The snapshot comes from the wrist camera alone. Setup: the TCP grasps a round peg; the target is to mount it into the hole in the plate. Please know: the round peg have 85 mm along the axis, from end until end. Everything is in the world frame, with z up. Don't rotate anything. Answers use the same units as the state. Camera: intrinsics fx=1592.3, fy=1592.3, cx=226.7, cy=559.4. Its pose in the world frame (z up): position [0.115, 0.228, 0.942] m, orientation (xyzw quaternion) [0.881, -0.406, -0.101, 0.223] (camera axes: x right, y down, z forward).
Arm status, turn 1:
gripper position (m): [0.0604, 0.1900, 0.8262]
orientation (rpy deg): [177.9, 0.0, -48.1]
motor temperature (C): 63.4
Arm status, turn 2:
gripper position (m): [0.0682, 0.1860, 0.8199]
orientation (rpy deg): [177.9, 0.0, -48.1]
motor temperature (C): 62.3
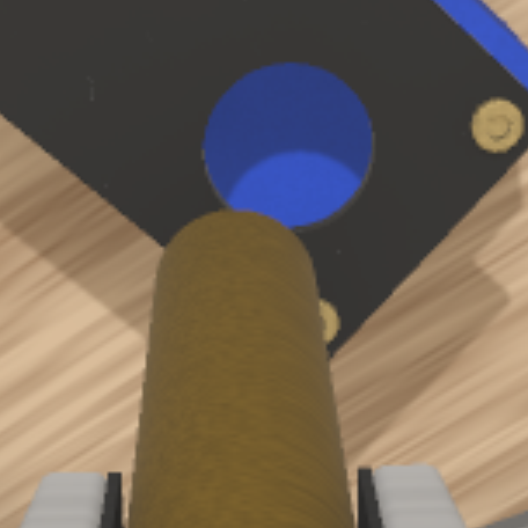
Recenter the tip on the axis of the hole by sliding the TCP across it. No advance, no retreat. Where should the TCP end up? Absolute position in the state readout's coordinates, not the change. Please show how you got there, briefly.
Now at [0.0682, 0.1860, 0.8199]
Move by [0.0152, 0.0041, 0.0000]
x: 0.0682 + 0.0152 = 0.0834
y: 0.1860 + 0.0041 = 0.1901
z: 0.8199 + 0.0000 = 0.8199
So: [0.0834, 0.1901, 0.8199]
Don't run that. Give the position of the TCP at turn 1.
[0.0604, 0.1900, 0.8262]
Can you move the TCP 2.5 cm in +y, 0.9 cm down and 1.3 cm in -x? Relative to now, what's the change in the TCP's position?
[-0.0130, 0.0250, -0.0090]
